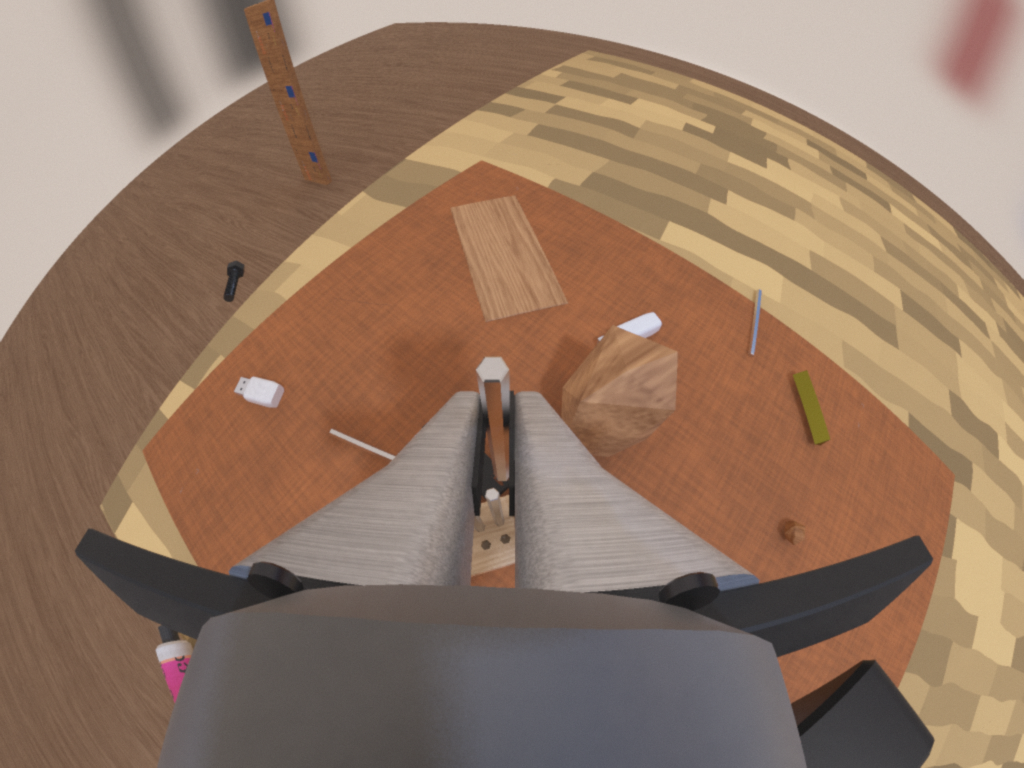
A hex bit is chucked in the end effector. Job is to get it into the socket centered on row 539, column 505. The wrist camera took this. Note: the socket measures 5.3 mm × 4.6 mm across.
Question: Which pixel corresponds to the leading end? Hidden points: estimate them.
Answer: [502, 474]
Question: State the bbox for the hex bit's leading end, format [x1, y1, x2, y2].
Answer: [494, 467, 510, 481]
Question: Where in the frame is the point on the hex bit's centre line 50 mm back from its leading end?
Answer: [496, 414]
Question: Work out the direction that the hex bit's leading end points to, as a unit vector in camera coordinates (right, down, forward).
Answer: [0.00, 0.43, 0.90]
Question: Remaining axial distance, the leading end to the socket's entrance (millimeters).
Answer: Unclear from nearly end-on: roughly 66 to 87 mm. A side view would help.
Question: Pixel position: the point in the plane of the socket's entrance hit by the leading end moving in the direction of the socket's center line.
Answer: [508, 517]
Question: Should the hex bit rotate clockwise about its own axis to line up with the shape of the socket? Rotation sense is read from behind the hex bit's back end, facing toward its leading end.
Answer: no
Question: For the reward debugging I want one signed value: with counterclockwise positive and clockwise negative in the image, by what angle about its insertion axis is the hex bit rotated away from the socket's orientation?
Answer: -18°
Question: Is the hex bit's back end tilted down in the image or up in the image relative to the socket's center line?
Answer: down
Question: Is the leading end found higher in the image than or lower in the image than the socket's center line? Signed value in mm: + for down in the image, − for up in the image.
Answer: -10.7
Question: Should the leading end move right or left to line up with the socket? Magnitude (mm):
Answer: left, 1.4 mm
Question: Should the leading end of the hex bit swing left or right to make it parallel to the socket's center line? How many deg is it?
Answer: right, 1°
